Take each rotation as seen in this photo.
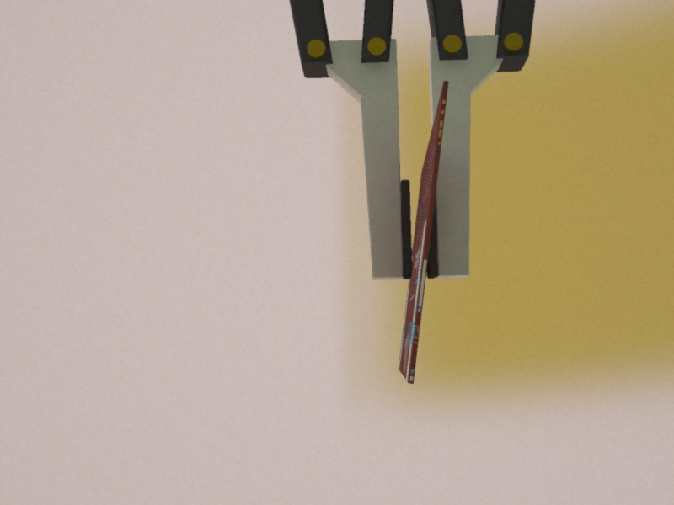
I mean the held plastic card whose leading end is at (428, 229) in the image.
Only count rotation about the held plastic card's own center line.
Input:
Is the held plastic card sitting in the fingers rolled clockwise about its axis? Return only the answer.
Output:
yes
